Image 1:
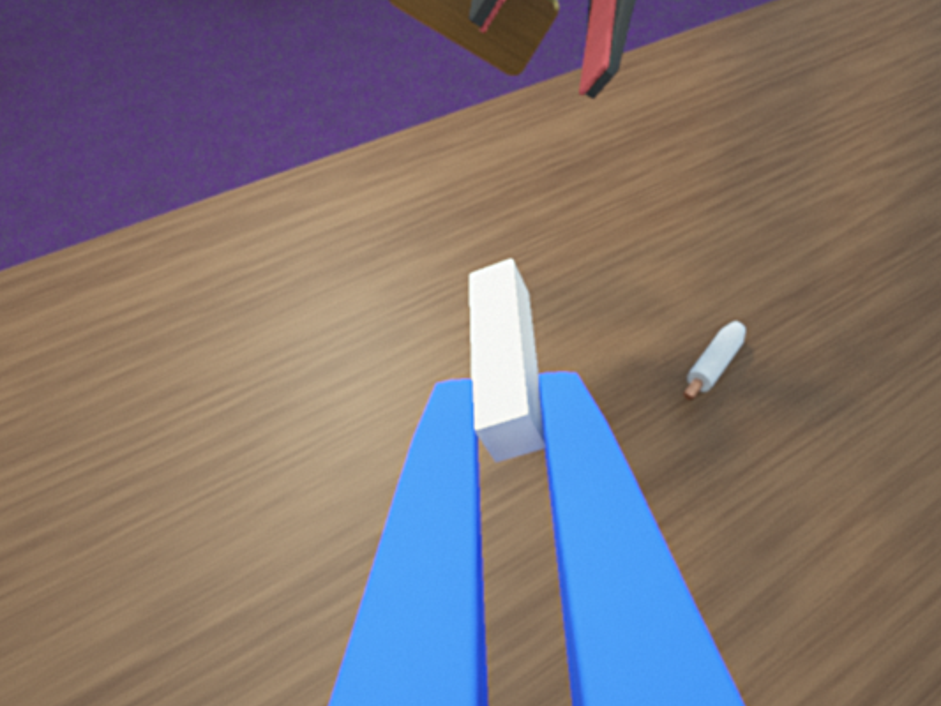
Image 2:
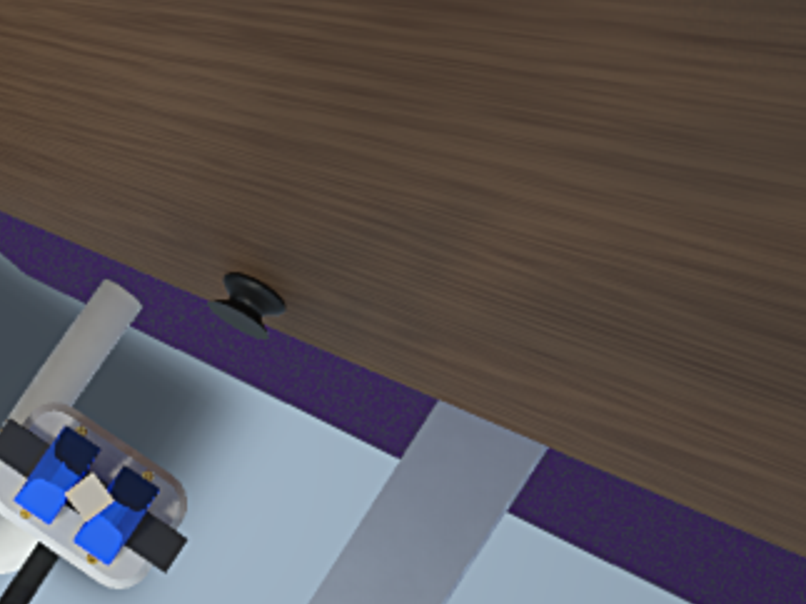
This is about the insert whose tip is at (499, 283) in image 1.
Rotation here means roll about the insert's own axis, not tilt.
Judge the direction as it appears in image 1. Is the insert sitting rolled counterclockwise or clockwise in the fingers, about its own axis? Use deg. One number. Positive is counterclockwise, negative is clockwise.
19
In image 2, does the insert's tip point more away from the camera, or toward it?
toward
